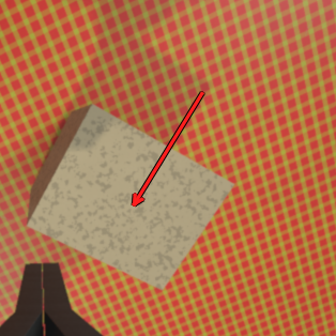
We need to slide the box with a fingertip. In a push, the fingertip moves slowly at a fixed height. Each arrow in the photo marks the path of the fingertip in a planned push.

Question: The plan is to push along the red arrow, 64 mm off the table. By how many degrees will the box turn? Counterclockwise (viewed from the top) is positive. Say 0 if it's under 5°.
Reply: -20
